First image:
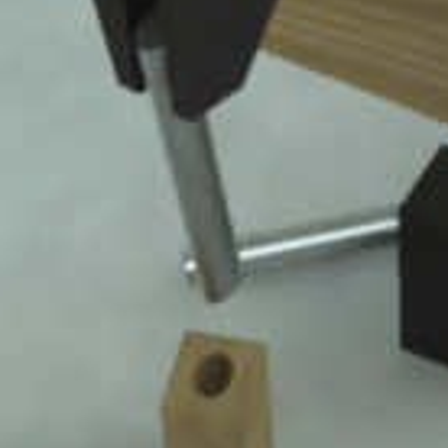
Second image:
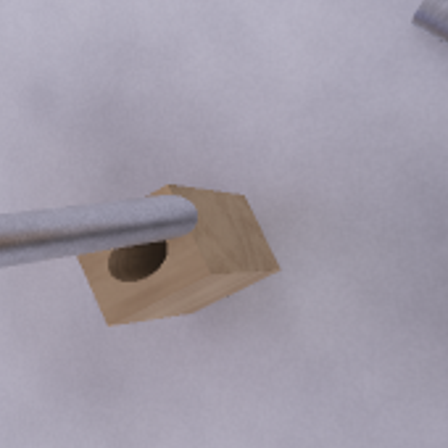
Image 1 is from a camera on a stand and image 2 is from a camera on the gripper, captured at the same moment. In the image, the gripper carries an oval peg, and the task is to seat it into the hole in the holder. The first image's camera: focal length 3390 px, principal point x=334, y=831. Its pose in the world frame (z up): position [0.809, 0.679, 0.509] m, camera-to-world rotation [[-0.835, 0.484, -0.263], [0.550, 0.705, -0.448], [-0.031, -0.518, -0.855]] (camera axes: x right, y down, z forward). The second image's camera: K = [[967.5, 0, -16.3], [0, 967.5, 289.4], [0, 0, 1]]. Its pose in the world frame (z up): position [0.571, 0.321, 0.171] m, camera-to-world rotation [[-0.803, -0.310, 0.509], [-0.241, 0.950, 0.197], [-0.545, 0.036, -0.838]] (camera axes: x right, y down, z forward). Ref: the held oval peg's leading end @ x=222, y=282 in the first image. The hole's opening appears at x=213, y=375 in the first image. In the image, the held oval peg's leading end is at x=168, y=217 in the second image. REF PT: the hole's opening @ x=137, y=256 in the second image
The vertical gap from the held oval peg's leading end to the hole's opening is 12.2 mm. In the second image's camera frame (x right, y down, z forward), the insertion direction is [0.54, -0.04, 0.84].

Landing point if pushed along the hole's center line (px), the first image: x=226, y=327
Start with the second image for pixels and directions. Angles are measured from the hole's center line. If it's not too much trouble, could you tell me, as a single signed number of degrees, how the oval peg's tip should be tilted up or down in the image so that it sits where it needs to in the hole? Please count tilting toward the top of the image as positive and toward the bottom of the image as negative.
-6°
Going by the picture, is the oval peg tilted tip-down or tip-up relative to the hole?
tip-up
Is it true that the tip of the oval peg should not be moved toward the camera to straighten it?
Yes
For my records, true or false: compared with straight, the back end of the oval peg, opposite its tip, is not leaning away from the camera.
False
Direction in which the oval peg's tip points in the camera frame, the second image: [0.70, -0.13, 0.70]
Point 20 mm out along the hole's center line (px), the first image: x=206, y=302
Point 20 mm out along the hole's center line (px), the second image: x=75, y=257
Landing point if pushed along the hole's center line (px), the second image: x=200, y=219
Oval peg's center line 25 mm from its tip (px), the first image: x=205, y=214
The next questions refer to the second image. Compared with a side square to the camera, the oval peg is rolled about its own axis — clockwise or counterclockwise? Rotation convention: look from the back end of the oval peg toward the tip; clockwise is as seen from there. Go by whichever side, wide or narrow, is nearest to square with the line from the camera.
Clockwise
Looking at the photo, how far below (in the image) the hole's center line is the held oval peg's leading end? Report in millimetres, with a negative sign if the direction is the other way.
-6
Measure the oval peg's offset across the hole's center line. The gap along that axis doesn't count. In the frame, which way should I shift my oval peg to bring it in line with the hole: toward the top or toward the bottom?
bottom
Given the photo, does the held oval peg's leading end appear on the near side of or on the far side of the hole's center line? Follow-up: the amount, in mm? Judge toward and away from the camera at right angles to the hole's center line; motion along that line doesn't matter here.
Near side, 10 mm
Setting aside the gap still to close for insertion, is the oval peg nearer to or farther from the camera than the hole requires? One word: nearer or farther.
nearer
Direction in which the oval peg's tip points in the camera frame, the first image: [0.08, 0.31, 0.95]
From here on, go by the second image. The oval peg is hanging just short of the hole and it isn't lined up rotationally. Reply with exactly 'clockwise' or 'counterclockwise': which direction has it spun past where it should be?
clockwise
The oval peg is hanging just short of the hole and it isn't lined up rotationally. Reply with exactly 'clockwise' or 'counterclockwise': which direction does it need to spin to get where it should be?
counterclockwise
